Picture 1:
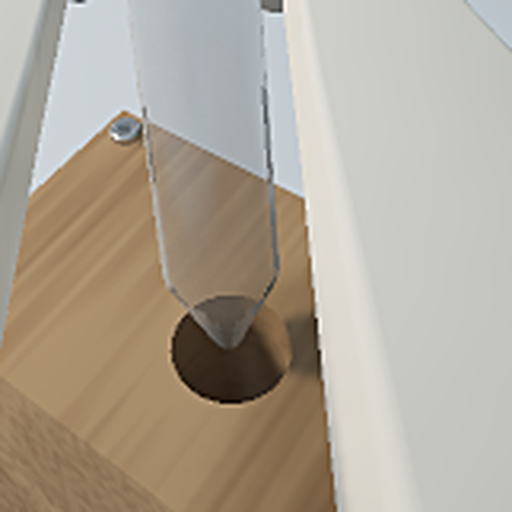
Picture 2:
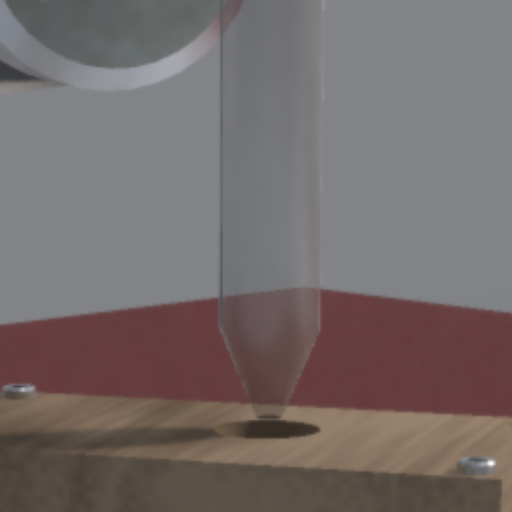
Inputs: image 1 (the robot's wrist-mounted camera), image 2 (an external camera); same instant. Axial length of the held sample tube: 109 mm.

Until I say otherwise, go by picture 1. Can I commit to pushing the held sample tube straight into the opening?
Yes. It's lined up and straight, so push it straight in.
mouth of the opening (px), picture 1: (230, 346)
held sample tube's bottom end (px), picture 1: (228, 335)
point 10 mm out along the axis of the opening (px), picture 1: (226, 303)
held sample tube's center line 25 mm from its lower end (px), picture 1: (216, 222)
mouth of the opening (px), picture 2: (267, 429)
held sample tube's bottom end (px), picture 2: (269, 417)
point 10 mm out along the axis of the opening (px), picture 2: (267, 375)
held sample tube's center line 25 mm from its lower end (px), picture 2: (270, 281)
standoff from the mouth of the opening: 2.2 mm
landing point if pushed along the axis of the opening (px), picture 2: (269, 429)
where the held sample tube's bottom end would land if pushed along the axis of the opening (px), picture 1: (228, 345)
